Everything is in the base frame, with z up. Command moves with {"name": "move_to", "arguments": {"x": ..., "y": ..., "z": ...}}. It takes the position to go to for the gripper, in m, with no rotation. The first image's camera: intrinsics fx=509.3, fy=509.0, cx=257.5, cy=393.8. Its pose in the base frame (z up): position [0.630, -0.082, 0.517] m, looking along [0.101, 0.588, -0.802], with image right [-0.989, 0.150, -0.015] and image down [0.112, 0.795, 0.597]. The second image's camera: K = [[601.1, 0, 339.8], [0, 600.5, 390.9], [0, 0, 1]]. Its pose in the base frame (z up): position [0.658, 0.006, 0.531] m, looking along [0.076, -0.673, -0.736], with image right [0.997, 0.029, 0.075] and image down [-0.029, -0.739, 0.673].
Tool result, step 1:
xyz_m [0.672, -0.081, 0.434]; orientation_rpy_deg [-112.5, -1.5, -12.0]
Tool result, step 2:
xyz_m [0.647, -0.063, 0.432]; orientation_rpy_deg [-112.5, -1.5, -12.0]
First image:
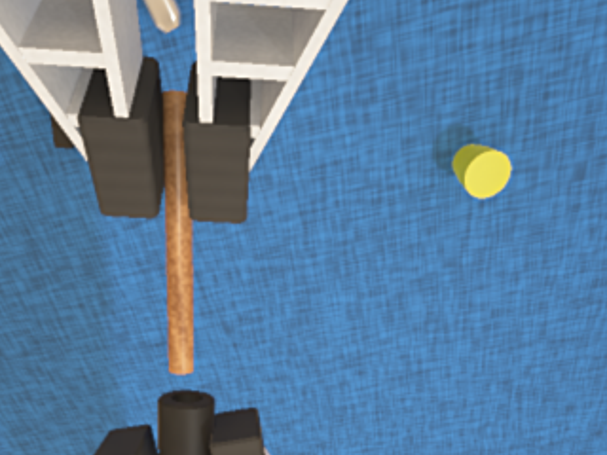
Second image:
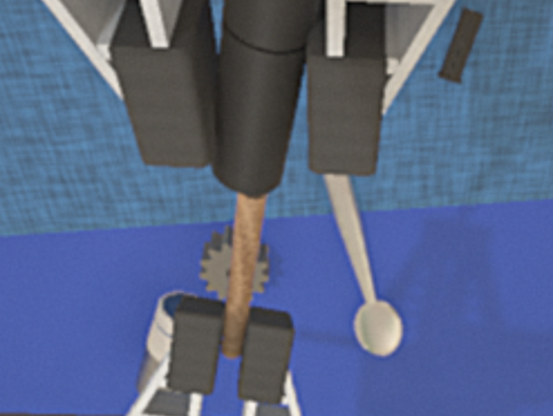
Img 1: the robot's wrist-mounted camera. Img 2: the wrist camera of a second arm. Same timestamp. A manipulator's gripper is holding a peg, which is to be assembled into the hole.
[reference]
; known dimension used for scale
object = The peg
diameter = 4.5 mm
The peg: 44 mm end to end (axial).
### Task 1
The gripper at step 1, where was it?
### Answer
[0.672, -0.081, 0.434]
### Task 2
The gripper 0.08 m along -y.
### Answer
{"name": "move_to", "arguments": {"x": 0.647, "y": -0.143, "z": 0.432}}
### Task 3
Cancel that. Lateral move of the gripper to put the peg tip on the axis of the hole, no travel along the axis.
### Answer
{"name": "move_to", "arguments": {"x": 0.646, "y": -0.063, "z": 0.433}}
